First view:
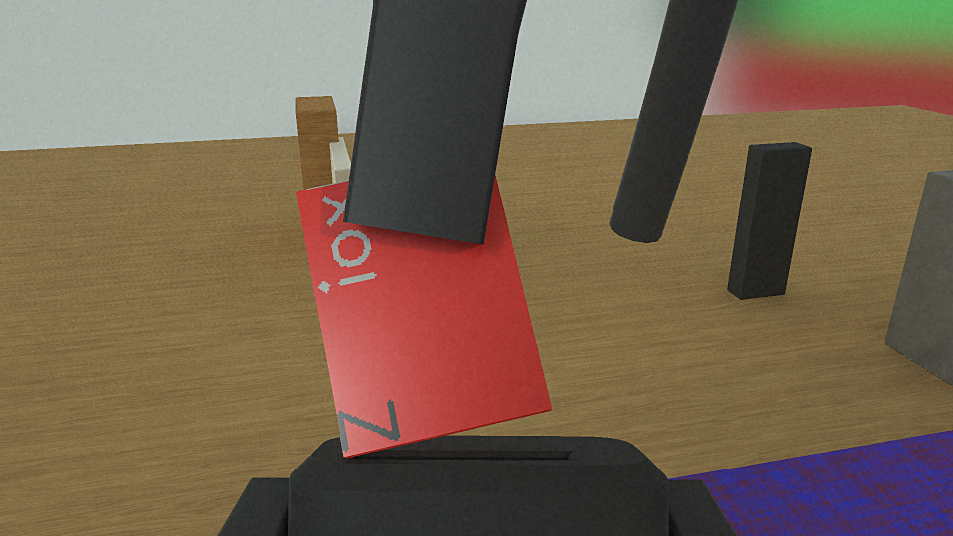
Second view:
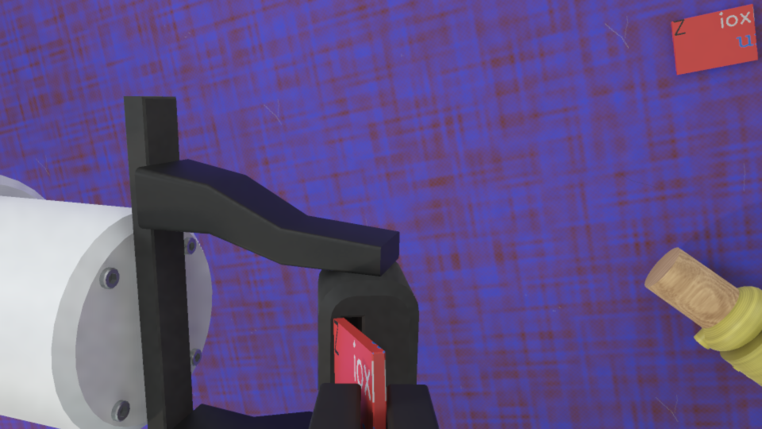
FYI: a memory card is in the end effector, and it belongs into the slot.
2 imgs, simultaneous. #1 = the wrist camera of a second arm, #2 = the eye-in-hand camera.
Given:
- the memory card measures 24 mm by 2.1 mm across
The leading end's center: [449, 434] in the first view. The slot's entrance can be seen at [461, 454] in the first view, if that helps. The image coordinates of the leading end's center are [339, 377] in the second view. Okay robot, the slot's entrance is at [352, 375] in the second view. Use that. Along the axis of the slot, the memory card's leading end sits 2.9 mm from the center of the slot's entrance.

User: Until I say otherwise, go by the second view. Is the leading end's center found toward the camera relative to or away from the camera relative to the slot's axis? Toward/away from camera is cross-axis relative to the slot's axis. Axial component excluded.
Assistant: toward

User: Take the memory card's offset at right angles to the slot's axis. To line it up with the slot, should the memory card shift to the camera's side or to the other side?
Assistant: the other side

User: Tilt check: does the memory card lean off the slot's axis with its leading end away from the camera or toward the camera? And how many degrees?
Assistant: 12° away

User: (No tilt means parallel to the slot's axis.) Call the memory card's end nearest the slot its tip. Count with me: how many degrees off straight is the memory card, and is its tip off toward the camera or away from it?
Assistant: 12 degrees, away from the camera.

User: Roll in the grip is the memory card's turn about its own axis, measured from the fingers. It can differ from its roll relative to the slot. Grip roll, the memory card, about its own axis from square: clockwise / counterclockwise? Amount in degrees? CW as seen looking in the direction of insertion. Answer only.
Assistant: 3° counterclockwise

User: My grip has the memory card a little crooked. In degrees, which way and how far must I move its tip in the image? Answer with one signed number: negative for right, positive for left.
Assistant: -10°

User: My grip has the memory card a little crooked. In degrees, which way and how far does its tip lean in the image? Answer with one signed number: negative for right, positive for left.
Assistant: 10°
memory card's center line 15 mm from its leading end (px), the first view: [422, 306]
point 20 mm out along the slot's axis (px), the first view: [463, 285]
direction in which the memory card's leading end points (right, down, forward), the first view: [0.22, 0.96, -0.19]
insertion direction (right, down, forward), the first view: [-0.01, 1.00, -0.05]
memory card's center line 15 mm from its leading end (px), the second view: [355, 399]
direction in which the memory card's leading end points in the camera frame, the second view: [-0.26, 0.02, 0.97]
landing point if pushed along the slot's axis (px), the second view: [339, 370]
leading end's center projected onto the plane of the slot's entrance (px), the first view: [449, 460]

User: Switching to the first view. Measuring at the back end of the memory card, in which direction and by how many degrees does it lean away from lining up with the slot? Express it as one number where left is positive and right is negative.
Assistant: +13°

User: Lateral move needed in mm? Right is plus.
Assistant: 1 mm

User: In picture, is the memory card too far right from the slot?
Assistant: No
